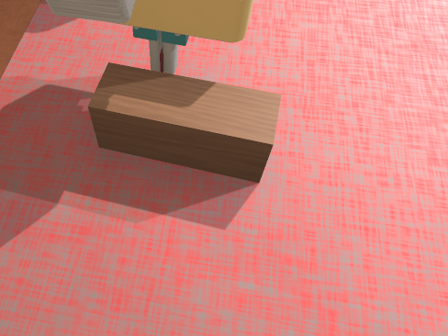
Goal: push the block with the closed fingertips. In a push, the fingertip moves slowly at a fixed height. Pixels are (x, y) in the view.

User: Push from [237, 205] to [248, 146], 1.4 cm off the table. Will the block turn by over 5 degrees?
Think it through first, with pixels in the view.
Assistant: In the view, it goes mostly up.
The center of mass is at [183, 122]. Projected to the push's height, it's at [183, 132].
The push's line passes right of the center of mass.
Pushing up, right of the center of mass, turns it counterclockwise.
Answer: Yes.
